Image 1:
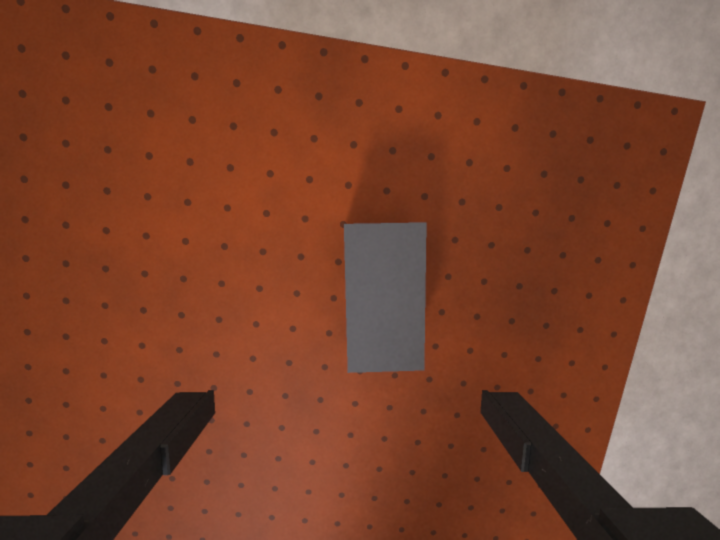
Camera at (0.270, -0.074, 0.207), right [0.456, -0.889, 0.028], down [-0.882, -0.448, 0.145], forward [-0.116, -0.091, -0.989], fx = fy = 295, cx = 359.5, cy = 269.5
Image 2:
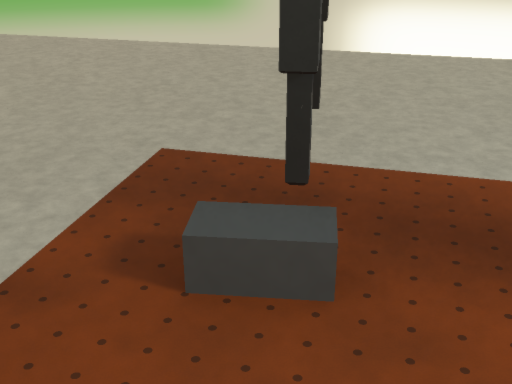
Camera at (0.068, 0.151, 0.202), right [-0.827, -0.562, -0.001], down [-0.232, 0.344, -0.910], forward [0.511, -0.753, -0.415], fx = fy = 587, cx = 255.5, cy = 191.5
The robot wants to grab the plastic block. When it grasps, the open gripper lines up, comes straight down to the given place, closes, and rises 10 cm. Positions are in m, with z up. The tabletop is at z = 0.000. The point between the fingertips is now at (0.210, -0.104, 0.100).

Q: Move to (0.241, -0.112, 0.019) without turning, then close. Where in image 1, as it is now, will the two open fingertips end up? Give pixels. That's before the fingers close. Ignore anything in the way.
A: (302, 293) and (460, 294)

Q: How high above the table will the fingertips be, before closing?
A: 0.019 m

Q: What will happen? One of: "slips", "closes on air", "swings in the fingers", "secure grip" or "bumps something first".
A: secure grip
